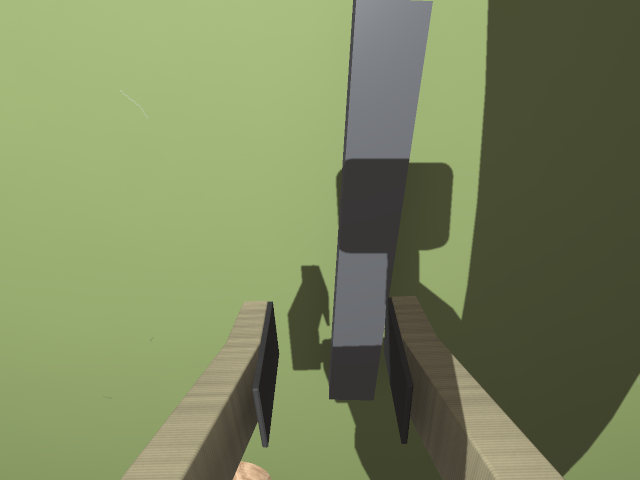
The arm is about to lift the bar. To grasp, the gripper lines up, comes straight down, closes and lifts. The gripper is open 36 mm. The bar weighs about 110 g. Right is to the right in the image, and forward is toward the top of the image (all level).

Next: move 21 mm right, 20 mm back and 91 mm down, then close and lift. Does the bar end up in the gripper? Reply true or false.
true

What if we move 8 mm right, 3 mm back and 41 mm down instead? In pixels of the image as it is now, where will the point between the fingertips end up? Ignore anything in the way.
(346, 266)

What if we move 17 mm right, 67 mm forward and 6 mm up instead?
(405, 124)
